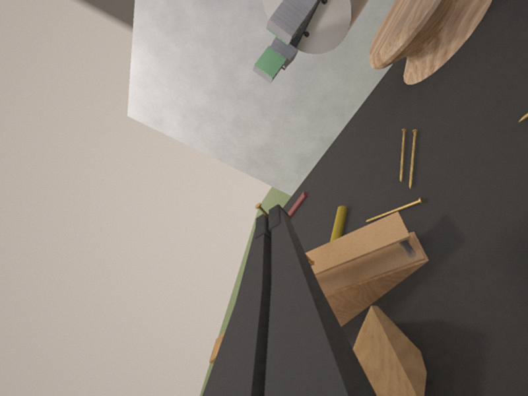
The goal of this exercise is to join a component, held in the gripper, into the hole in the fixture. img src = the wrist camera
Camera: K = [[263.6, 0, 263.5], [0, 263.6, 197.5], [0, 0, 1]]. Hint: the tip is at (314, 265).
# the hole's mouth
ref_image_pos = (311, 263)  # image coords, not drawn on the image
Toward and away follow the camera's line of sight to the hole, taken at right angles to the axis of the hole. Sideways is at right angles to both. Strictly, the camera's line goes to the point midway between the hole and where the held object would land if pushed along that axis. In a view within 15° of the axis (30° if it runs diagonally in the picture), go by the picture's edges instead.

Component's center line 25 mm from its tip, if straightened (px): (292, 241)
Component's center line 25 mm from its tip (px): (292, 242)
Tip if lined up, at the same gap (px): (308, 259)
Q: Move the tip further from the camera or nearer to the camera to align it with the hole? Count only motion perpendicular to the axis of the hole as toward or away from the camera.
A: Further
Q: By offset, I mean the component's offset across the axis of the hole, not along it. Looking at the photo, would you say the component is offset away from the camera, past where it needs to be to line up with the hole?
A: No
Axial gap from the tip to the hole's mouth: 4.3 mm
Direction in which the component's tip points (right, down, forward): [0.63, 0.68, 0.38]
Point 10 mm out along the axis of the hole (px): (303, 254)
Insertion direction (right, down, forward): [0.63, 0.69, 0.36]
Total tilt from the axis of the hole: 1°
